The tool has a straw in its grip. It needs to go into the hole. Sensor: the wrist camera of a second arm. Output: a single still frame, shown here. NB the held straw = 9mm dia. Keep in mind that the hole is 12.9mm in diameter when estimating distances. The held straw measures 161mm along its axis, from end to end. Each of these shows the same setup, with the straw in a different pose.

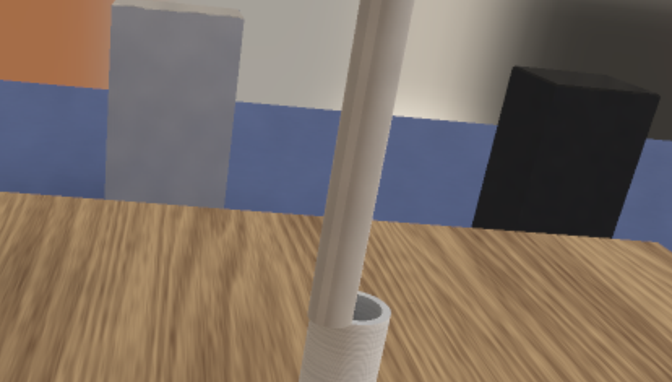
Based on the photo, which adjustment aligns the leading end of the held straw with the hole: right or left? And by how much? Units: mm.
3.9 mm right
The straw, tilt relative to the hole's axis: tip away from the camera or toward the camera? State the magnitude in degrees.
0.0°

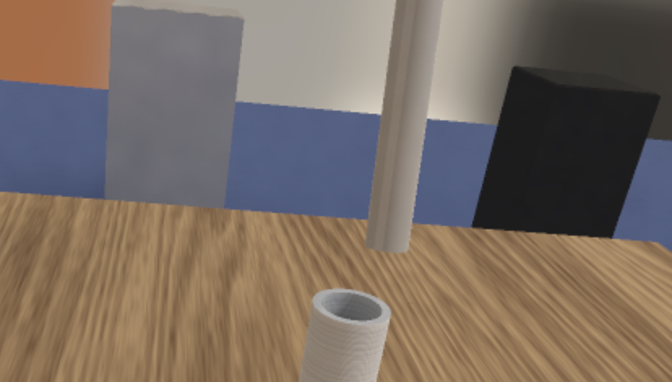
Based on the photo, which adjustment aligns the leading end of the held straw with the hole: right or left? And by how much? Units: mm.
4.6 mm left
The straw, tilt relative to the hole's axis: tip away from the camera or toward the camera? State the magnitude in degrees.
8.4° toward

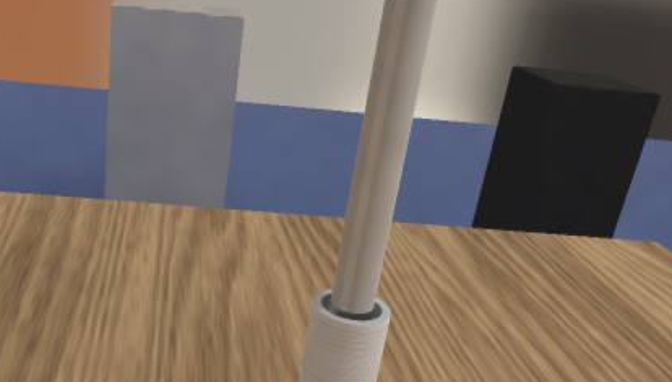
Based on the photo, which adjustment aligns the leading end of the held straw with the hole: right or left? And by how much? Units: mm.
0.0 mm
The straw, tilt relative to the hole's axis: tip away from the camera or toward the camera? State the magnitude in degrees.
0.0°

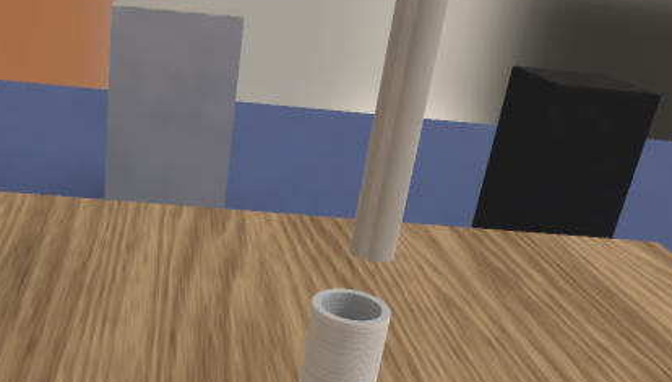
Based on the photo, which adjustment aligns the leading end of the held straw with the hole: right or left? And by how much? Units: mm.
1.9 mm left
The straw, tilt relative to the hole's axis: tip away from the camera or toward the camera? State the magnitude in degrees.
0.1° toward

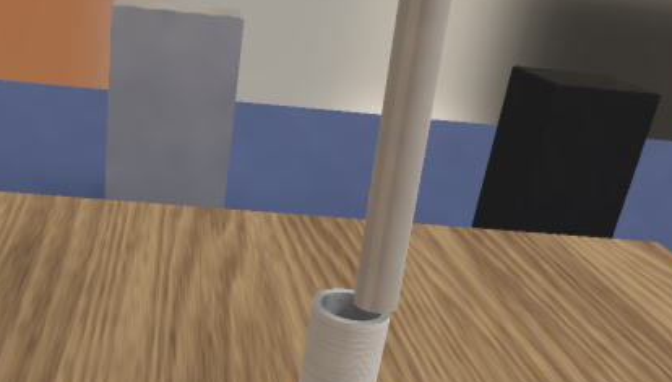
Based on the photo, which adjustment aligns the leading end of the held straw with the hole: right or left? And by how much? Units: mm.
4.7 mm left
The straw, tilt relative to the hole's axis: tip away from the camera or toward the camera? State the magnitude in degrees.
0.3° toward

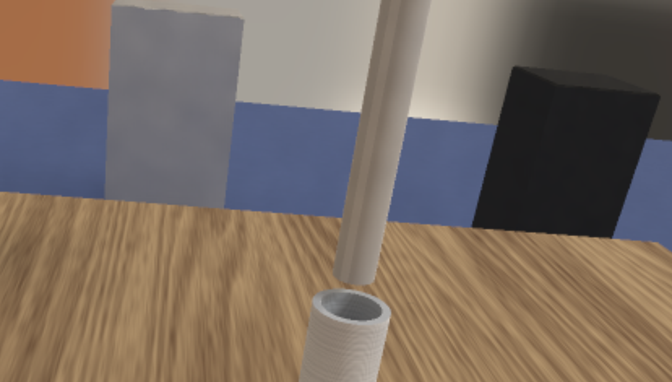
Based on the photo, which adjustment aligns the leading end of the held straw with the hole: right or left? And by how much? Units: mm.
0.8 mm right
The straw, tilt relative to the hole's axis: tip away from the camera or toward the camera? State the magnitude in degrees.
0.0°
